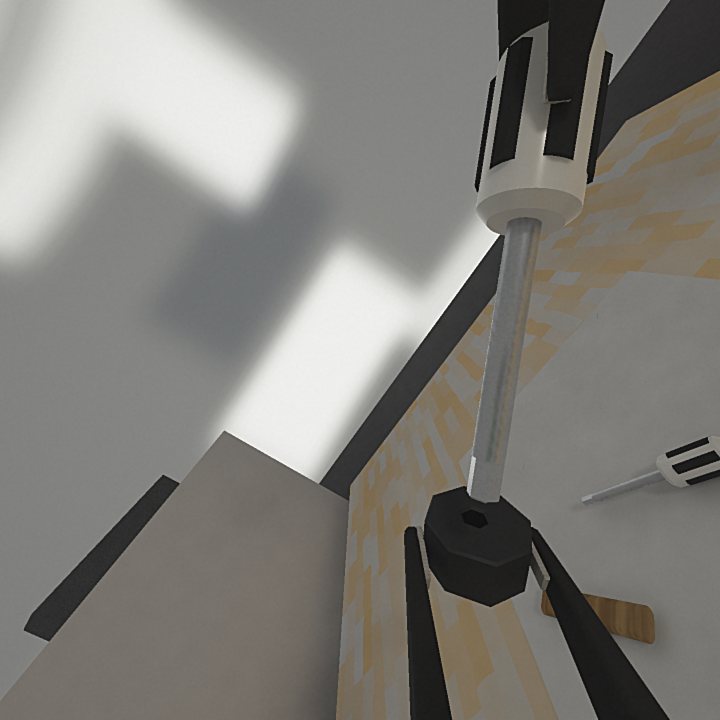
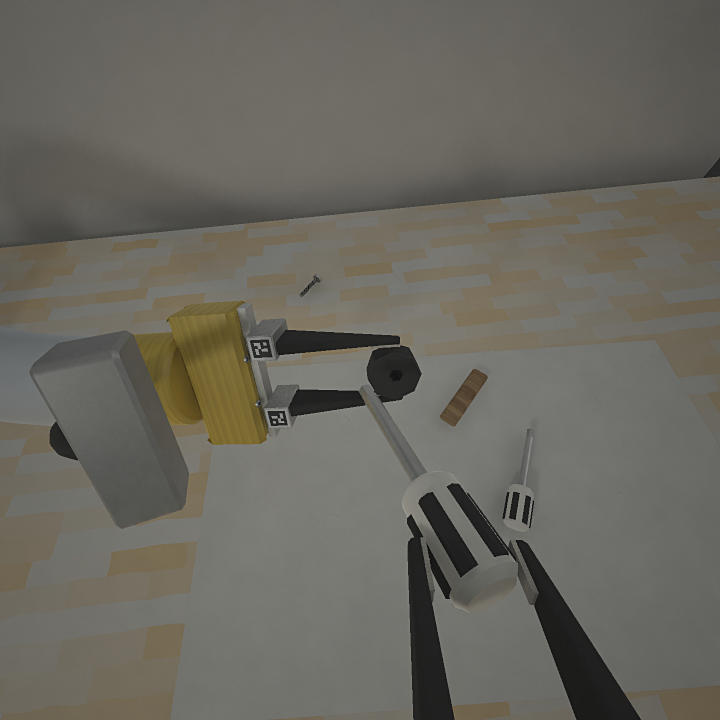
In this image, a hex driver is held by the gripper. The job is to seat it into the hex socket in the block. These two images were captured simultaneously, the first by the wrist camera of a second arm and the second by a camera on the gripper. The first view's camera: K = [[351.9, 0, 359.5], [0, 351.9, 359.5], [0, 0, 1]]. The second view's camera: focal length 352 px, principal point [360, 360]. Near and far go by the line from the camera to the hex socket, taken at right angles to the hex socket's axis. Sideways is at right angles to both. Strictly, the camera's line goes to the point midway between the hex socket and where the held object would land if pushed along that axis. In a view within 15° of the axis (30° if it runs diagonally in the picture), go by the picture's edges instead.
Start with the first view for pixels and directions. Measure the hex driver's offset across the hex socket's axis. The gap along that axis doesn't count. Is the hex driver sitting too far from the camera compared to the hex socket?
No
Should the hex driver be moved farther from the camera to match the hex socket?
Yes
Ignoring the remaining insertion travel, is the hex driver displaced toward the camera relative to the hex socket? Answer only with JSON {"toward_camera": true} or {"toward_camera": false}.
{"toward_camera": true}
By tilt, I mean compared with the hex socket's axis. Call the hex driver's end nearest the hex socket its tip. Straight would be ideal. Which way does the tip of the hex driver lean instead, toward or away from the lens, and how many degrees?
Toward the lens, 19°
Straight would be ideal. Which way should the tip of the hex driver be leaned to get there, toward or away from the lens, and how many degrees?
Away from the lens, 19°
